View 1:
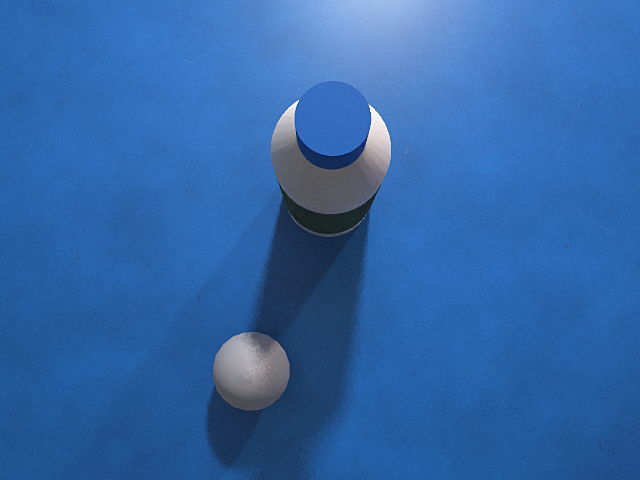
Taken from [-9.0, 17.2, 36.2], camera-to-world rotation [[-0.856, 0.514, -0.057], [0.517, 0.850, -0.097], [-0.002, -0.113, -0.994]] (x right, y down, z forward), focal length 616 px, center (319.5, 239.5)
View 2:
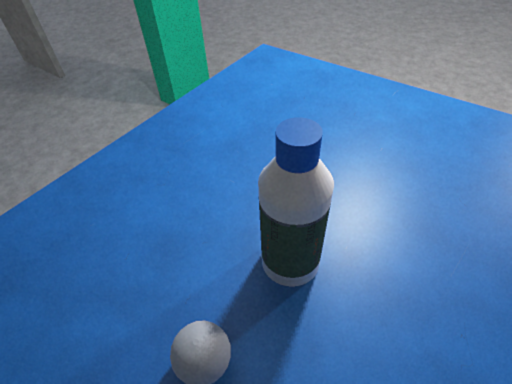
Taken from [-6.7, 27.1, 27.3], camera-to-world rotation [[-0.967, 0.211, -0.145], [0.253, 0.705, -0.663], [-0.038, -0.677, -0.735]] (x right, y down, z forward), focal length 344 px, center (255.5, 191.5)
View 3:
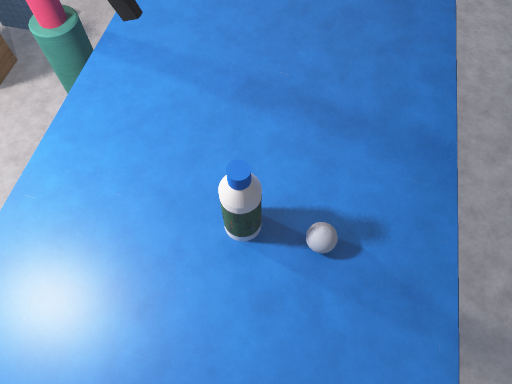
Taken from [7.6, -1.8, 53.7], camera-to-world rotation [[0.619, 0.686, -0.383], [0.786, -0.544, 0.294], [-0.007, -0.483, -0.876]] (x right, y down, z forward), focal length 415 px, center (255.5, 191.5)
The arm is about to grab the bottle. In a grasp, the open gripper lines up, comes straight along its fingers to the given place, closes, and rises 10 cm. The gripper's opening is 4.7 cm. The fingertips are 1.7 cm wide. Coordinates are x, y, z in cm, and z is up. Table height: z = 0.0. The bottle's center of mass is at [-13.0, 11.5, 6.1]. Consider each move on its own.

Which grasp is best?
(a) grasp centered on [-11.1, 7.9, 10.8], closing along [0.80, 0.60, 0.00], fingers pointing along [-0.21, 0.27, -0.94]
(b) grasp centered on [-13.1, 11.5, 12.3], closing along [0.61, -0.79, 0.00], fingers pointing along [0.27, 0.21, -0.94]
(b)

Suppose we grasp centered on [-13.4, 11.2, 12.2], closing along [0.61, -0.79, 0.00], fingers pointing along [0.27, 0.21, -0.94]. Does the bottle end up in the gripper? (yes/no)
yes
